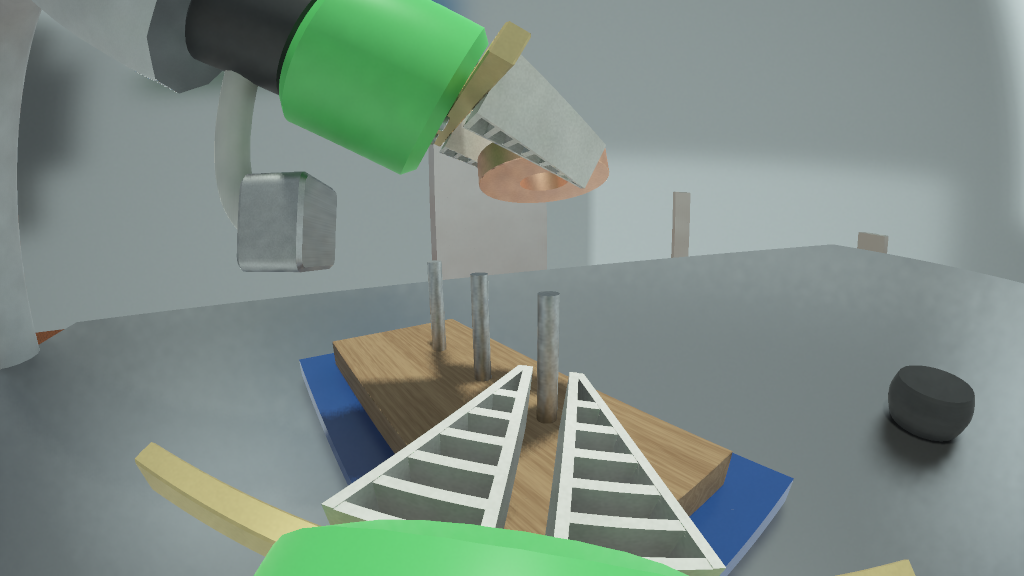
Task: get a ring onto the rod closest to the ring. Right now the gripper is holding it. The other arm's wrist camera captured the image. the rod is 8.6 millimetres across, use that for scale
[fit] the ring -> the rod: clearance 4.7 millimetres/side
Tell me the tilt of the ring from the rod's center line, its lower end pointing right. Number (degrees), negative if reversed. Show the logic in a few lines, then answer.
Lower end at [544, 182]
10 mm back along its center line: [541, 157]
If it were straight, that would be at [544, 155]
The difference has a component of 2.6 px left
At about 2.71 px/mm, that's 2.6 / 2.71 = 1.0 mm
Its rear end leans asin(1.0 / 10) = 6° that way, so its lower end points right
Answer: 6
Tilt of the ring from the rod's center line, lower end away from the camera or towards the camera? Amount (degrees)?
19 degrees towards
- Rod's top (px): [548, 293]
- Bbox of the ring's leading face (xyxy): [479, 154, 609, 203]
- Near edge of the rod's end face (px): [548, 296]
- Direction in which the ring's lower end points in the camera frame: [0.08, 0.99, -0.12]
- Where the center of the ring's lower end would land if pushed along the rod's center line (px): [544, 293]
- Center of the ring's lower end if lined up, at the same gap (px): [548, 182]
